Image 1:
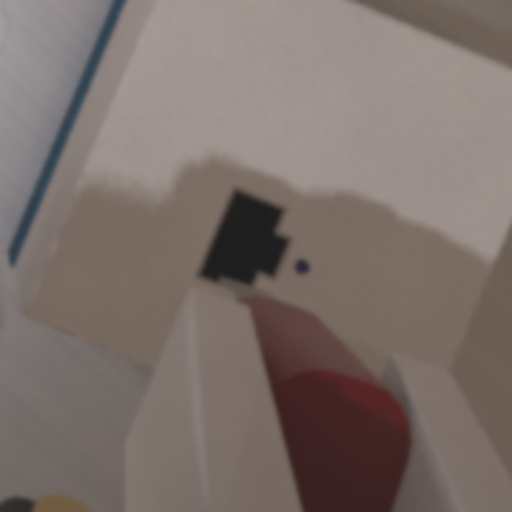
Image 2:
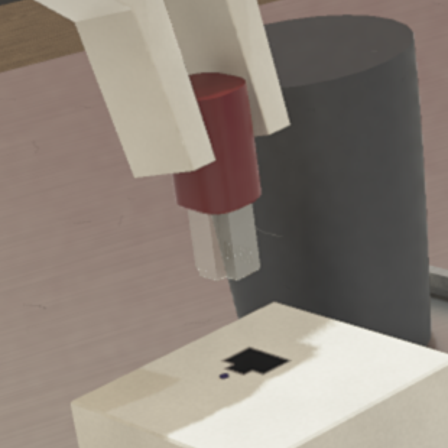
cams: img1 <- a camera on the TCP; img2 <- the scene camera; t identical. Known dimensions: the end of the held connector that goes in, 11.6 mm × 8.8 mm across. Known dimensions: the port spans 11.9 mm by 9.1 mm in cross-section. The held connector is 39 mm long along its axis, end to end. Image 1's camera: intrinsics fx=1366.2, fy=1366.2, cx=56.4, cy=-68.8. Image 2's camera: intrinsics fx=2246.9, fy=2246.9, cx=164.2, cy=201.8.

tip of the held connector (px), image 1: [230, 332]
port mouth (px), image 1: [241, 242]
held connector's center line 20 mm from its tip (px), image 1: [273, 391]
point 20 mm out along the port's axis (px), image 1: [278, 289]
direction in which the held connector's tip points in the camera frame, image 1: [-0.09, 0.00, 1.00]
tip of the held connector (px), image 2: [228, 269]
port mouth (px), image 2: [256, 360]
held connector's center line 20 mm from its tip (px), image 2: [215, 175]
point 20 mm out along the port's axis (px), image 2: [241, 268]
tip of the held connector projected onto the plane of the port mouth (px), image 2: [241, 348]
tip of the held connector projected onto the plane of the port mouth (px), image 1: [203, 287]

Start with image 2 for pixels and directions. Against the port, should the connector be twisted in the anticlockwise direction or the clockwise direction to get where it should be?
clockwise

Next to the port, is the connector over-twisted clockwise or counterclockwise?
counterclockwise

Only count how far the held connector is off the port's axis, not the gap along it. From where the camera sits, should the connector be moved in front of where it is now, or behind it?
in front

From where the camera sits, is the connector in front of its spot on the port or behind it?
behind

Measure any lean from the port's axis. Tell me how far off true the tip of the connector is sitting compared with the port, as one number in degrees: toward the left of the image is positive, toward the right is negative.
2°

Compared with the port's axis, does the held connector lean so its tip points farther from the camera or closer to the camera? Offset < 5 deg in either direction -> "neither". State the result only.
neither

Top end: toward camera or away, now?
toward
